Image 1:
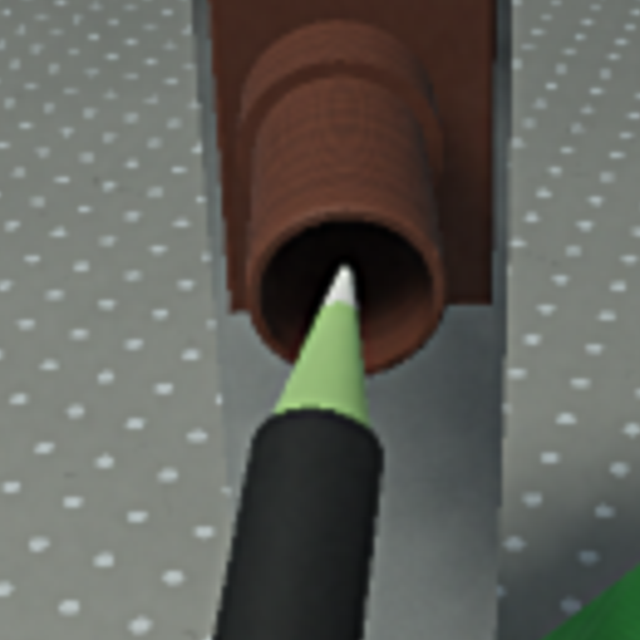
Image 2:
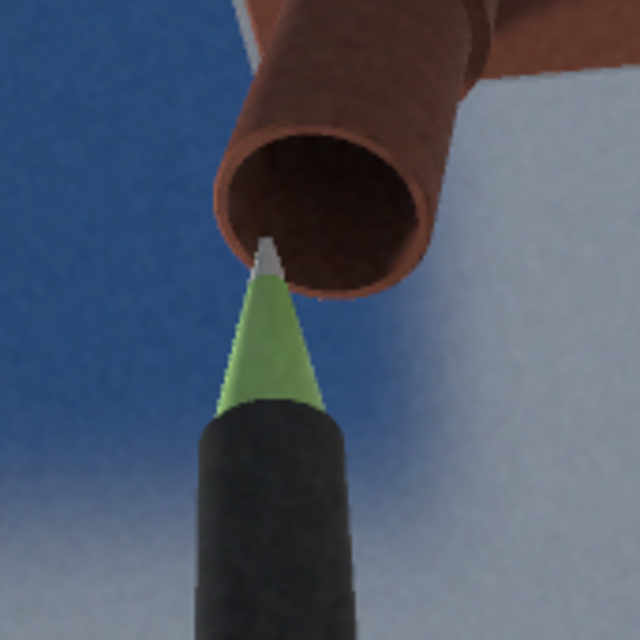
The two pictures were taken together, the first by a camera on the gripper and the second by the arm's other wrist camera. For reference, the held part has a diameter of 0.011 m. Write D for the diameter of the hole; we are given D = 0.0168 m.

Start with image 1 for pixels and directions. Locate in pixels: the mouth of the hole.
x=346, y=296

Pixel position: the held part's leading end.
x=345, y=273

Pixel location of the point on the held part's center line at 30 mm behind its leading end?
x=306, y=521

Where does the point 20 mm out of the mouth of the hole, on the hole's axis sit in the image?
x=351, y=416

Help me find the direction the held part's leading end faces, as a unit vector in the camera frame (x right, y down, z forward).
[0.12, -0.59, 0.80]

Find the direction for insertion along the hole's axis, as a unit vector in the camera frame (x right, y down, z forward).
[0.01, -0.43, 0.90]

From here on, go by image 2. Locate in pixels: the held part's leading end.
x=266, y=241

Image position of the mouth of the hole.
x=321, y=215

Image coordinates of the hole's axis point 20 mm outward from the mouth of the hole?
x=276, y=371

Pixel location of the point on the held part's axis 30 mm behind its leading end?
x=273, y=527

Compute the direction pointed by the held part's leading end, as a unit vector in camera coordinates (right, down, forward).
[-0.07, -0.64, 0.76]

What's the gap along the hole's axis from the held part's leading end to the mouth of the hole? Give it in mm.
3.2 mm

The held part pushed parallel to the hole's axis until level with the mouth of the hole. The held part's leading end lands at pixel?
x=274, y=219

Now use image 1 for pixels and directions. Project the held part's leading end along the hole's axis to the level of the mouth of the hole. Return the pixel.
x=344, y=256

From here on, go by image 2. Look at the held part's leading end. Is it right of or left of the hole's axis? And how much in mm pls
left, 3.8 mm

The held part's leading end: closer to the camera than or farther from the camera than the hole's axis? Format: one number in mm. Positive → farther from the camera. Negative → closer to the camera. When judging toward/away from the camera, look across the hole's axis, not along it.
2.0

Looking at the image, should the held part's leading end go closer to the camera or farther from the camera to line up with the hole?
closer

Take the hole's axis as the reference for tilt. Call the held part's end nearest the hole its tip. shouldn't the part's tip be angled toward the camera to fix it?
no

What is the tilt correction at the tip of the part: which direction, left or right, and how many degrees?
Right, 13°

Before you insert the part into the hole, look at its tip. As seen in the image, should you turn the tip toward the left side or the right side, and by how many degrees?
The right side, 13 degrees
